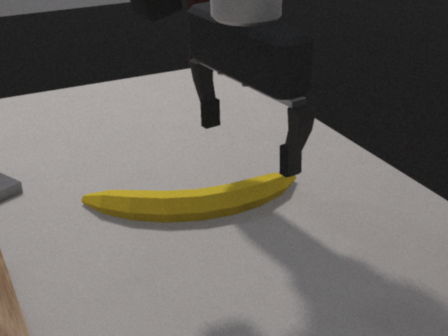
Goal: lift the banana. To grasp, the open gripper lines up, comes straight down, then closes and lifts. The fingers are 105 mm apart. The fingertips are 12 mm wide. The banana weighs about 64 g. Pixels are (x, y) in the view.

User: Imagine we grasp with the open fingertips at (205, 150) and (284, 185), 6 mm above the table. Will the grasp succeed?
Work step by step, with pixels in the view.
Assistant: Way in: a finger hits the banana at (280, 176).
Answer: No
